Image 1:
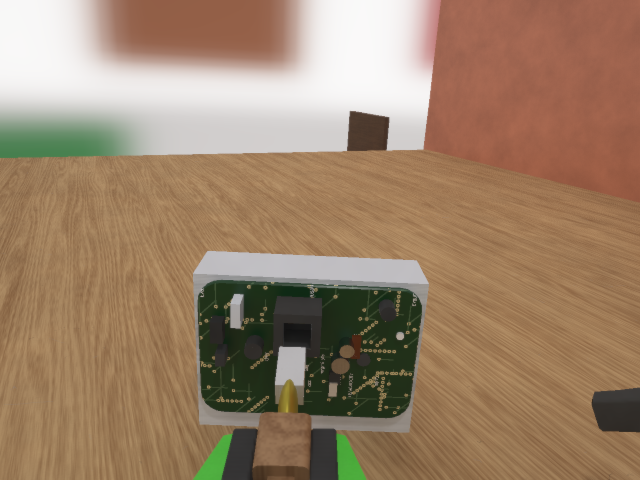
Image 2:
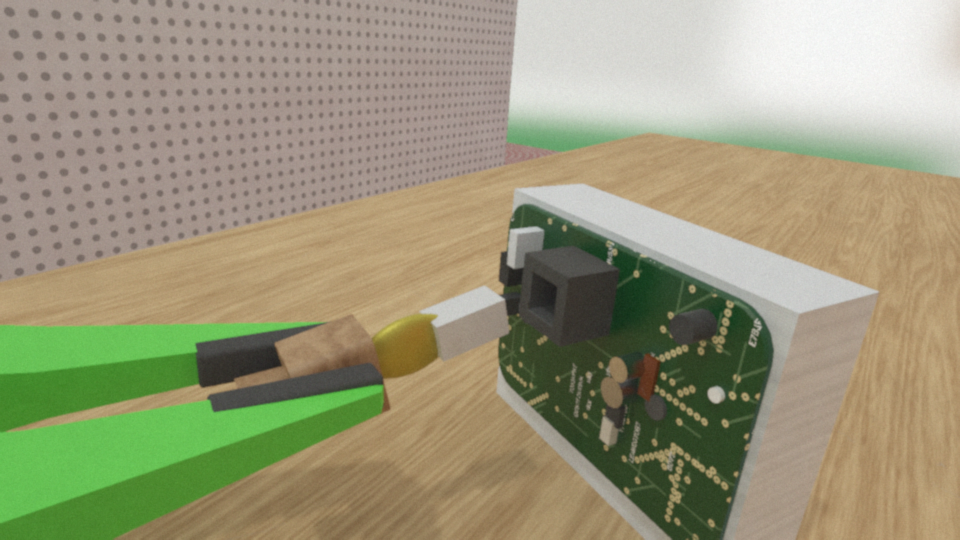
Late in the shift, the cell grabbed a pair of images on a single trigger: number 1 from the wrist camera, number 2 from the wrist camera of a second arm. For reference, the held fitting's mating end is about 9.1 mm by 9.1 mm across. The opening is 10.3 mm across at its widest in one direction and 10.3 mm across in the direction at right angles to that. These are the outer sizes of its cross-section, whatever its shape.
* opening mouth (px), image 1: x=297, y=336
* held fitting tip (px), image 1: x=292, y=356
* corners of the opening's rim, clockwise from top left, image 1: x=283, y=323, x=311, y=324, x=310, y=348, x=282, y=347
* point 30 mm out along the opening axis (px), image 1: x=292, y=383
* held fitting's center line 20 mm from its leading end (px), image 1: x=288, y=401
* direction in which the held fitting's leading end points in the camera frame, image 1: [0.01, -0.54, 0.84]
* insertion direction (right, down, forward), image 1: [0.00, -0.34, 0.94]
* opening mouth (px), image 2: x=541, y=298
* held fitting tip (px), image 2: x=497, y=308
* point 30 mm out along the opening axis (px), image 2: x=430, y=319
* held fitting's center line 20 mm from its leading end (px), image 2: x=421, y=340
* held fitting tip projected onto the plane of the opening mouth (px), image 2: x=539, y=301
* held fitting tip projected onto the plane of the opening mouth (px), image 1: x=294, y=338
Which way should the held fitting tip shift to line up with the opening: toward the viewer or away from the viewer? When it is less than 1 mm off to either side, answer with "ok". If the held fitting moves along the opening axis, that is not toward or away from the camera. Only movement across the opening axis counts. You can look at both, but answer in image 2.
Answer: toward
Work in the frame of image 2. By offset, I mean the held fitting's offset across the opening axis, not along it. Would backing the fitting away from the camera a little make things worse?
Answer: Yes
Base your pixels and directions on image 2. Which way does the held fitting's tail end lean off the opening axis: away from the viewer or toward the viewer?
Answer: away
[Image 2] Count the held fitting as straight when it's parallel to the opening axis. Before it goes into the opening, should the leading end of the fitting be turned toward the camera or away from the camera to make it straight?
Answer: away
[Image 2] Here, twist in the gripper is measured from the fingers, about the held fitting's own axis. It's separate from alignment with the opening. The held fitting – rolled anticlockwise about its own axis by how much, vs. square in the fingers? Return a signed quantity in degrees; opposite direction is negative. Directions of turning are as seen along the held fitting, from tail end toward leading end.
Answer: -1
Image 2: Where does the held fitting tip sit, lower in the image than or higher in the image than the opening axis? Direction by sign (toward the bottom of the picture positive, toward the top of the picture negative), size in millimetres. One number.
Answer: 0.5
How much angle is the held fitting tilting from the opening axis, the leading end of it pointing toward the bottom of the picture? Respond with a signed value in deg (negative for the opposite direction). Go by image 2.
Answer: -11
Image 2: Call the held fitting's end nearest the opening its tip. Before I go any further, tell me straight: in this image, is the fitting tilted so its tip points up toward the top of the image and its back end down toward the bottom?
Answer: Yes
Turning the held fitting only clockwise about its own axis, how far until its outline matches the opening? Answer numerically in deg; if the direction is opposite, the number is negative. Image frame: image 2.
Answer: 1
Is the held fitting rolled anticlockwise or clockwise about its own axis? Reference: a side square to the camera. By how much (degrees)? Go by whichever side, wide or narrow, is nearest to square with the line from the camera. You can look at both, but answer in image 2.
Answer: 33° clockwise
